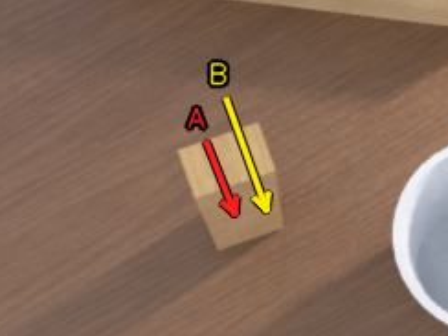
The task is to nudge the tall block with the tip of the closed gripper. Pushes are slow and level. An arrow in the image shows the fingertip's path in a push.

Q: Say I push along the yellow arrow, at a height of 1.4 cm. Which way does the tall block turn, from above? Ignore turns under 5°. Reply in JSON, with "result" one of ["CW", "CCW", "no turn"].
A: {"result": "CW"}
